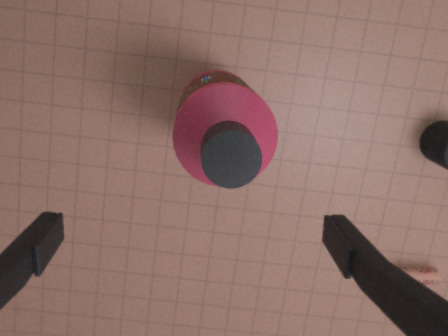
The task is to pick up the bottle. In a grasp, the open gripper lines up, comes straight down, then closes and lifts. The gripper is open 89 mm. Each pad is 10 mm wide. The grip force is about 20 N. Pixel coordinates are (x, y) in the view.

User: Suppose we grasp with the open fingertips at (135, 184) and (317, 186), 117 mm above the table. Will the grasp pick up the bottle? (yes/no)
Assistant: no
